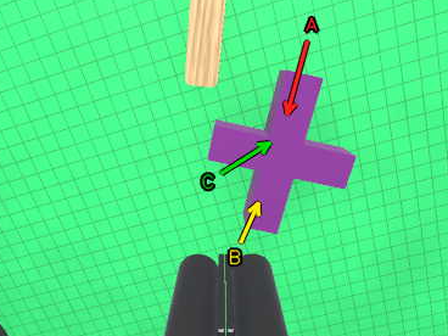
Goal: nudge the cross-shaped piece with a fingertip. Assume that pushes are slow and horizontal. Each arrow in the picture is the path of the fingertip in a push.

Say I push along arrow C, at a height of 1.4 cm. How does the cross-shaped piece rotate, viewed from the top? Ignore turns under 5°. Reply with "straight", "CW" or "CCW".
CW
